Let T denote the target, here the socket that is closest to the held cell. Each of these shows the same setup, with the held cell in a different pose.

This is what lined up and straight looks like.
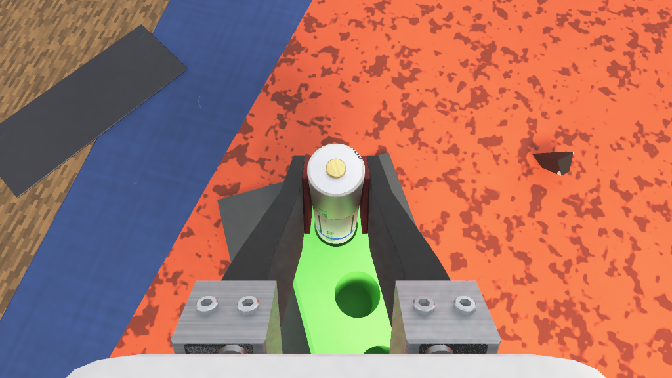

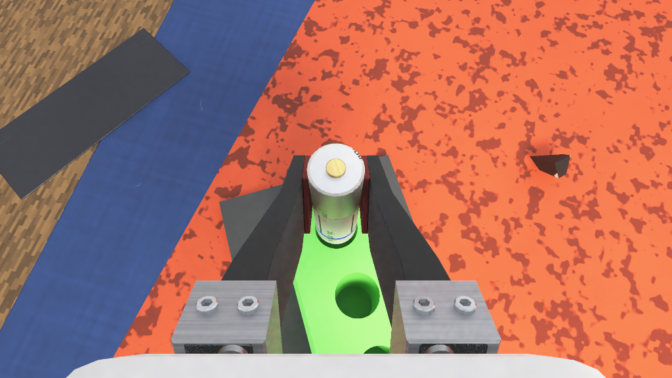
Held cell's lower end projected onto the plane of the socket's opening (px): (336, 227)

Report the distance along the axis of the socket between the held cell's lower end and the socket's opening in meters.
Unclear from nearly end-on: roughly 0.0010 to 0.0230 m. A side view would help.

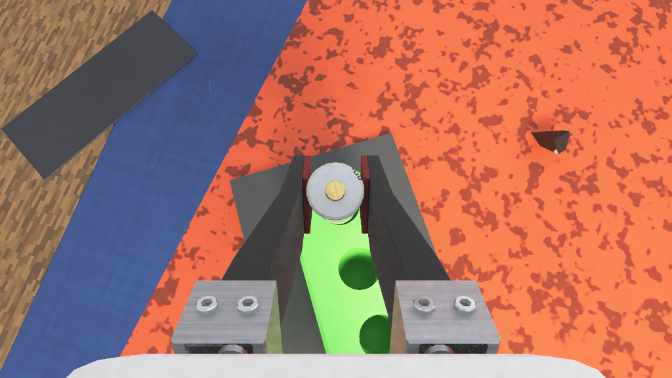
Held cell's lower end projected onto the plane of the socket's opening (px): (337, 210)

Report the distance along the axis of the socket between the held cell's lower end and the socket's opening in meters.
Unclear from nearly end-on: roughly 0.0080 to 0.0310 m. A side view would help.

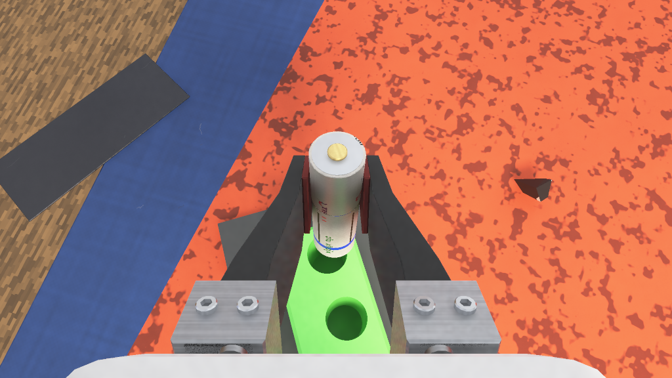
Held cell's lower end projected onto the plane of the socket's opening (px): (334, 250)

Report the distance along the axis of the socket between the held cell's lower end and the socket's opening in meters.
Unclear from nearly end-on: roughly 0.0200 to 0.0430 m. A side view would help.

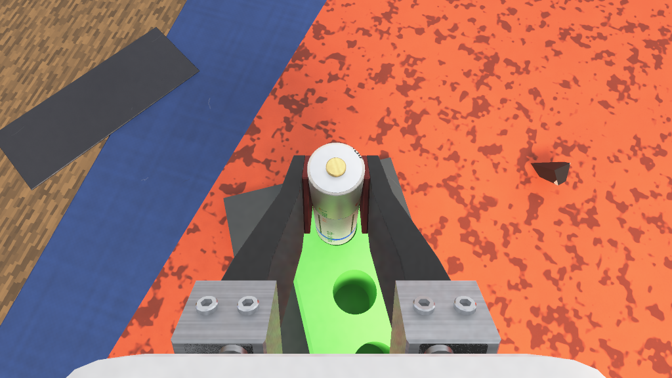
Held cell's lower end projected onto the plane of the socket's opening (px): (335, 230)
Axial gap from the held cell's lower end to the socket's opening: 0.0094 m

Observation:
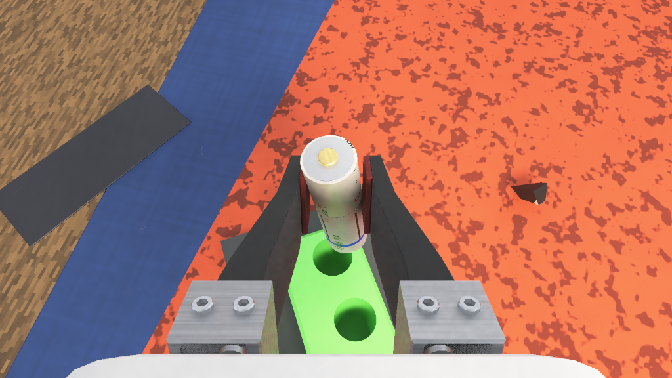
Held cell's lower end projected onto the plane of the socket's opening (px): (345, 252)
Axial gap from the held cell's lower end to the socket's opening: 0.0251 m

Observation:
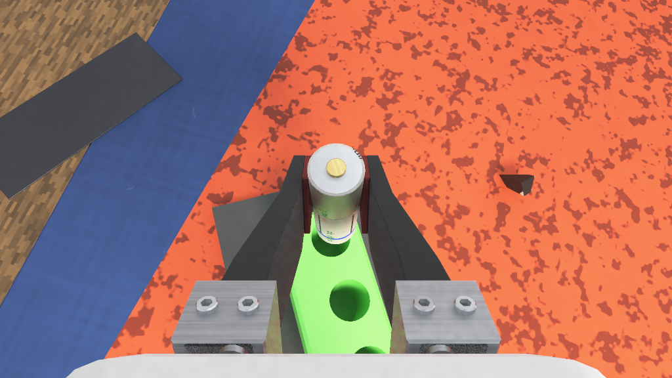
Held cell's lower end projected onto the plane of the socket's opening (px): (330, 237)

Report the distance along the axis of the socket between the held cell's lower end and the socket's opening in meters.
Unclear from nearly end-on: roughly 0.0200 to 0.0430 m. A side view would help.

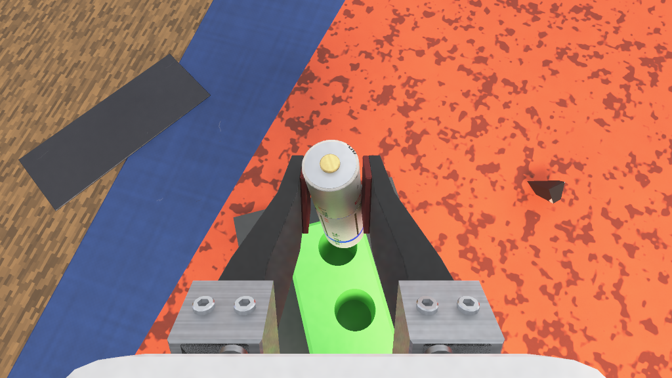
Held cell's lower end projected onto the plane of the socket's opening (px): (345, 243)

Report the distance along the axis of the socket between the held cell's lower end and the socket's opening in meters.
Unclear from nearly end-on: roughly 0.0220 to 0.0450 m. A side view would help.
